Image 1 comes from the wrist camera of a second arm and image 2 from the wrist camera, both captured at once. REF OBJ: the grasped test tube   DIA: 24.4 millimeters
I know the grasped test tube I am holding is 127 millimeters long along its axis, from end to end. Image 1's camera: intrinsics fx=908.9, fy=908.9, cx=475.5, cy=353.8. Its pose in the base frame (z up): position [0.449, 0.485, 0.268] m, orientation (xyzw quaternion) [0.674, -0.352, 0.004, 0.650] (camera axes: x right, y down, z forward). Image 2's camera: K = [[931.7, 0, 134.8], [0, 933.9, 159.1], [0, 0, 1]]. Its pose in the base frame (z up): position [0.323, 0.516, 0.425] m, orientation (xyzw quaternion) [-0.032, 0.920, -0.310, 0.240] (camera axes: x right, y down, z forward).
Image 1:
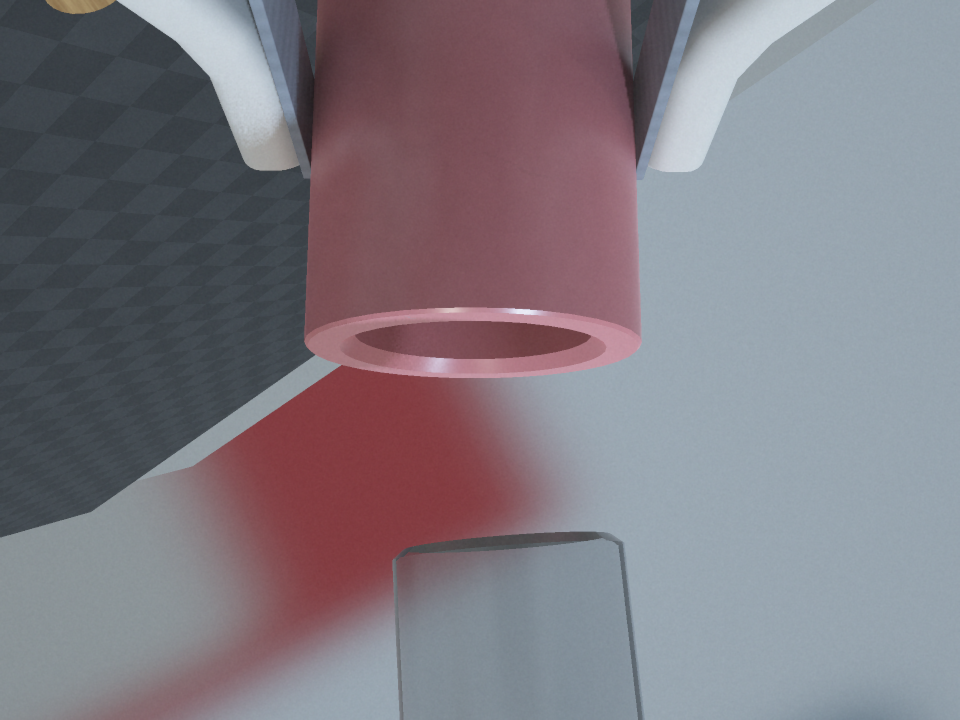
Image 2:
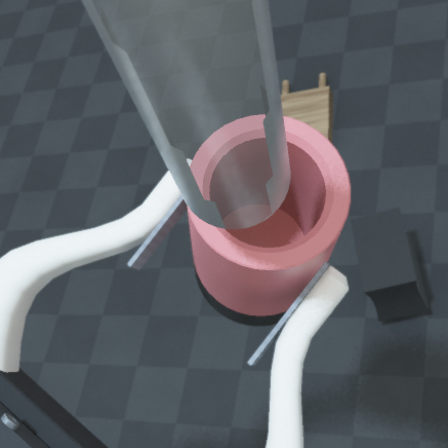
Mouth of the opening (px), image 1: (473, 351)
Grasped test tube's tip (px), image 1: (507, 543)
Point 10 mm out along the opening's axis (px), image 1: (472, 434)
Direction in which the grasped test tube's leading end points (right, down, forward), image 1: [-0.07, -0.96, 0.27]
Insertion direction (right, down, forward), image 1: [0.00, -0.98, 0.19]
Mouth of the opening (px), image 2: (267, 189)
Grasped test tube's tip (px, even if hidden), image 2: (234, 176)
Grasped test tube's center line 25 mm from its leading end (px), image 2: (222, 136)
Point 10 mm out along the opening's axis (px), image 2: (269, 175)
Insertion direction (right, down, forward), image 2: [0.09, 0.34, 0.94]
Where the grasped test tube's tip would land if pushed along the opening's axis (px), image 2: (233, 206)
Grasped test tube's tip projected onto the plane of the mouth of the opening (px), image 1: (506, 335)
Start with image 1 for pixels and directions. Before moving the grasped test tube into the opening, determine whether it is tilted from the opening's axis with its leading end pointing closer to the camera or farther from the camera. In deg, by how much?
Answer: 5 deg farther
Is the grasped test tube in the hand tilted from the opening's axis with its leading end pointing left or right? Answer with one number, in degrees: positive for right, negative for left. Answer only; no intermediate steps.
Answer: -4
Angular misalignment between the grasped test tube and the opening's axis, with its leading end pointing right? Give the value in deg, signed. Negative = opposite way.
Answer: -4
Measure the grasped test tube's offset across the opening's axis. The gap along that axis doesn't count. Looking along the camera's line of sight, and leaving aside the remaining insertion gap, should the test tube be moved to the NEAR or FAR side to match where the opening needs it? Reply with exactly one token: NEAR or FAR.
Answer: FAR
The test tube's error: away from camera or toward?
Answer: Toward the camera.
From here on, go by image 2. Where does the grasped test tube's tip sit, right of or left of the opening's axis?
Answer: Left
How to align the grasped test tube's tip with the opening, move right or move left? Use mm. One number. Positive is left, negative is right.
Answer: -7.8
